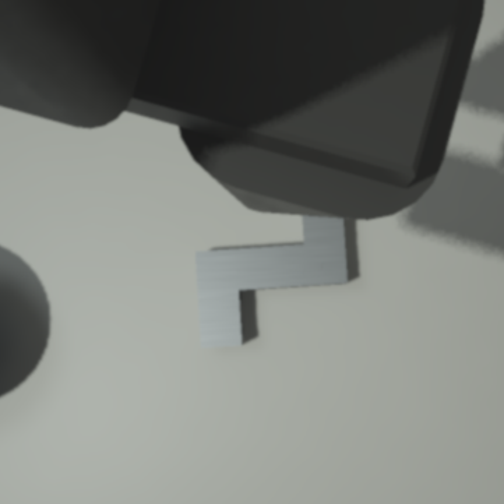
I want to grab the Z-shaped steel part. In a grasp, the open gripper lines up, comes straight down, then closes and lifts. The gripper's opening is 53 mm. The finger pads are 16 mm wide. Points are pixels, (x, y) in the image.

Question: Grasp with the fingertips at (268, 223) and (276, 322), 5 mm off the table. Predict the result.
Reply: It's held firmly, and lifts cleanly.
